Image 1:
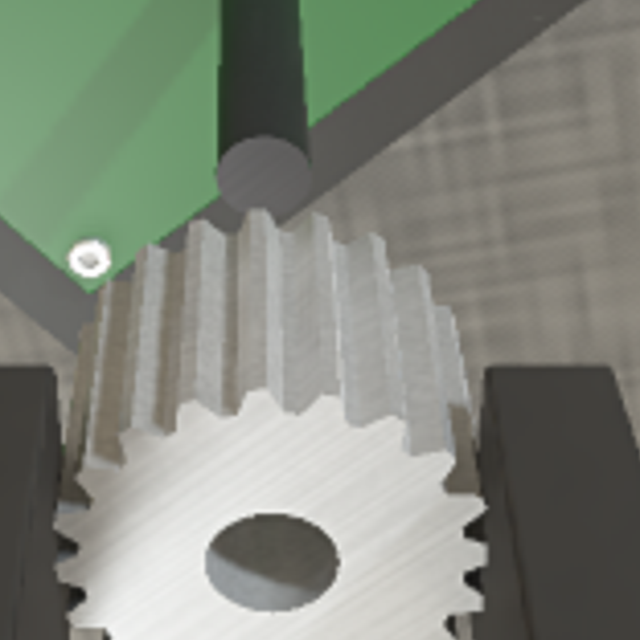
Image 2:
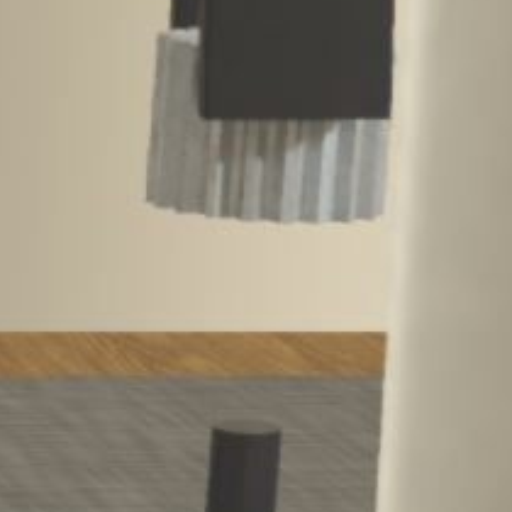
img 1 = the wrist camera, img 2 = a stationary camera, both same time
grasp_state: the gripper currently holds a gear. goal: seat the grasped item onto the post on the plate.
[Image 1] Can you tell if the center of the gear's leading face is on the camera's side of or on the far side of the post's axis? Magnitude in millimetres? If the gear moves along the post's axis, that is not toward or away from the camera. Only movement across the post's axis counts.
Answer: 0.0 mm
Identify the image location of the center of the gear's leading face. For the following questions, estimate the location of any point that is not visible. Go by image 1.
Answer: (269, 368)
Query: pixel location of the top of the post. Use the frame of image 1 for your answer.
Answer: (263, 177)
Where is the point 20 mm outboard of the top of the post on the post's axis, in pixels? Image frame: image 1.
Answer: (267, 301)
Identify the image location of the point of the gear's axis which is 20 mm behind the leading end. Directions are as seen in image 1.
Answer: (271, 545)
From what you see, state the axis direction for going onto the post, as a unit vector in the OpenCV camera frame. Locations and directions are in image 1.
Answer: [0.01, -0.48, 0.88]
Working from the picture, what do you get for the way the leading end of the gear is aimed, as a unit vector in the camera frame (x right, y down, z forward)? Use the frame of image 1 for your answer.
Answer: [0.01, -0.48, 0.88]
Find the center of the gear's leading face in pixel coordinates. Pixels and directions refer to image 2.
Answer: (264, 206)
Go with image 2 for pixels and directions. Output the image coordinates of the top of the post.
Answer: (247, 426)
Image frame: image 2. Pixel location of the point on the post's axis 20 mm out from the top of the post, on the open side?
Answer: (259, 275)
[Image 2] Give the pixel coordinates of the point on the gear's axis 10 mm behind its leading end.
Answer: (270, 130)
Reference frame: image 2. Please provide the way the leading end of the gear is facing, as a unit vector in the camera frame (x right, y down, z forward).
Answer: [-0.08, 1.00, 0.02]
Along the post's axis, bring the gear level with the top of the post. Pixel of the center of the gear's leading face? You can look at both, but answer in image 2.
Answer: (247, 426)
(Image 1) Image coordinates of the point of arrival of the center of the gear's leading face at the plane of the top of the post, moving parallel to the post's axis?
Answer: (264, 177)
